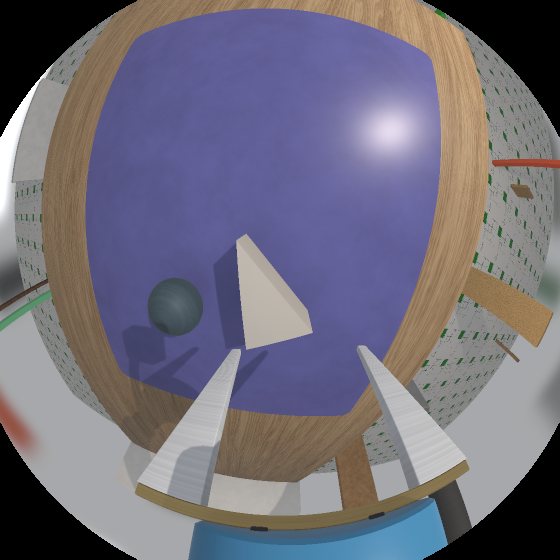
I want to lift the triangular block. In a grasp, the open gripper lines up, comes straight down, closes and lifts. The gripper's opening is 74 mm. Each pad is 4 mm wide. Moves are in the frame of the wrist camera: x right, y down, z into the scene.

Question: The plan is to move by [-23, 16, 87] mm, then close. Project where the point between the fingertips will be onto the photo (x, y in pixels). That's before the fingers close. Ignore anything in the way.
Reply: [269, 336]

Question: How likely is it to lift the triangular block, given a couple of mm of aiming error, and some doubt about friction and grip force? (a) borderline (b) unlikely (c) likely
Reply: b

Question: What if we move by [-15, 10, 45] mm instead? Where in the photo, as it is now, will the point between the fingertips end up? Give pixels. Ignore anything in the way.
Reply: [277, 343]

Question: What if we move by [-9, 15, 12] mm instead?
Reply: [285, 365]

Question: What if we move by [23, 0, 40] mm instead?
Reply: [322, 333]
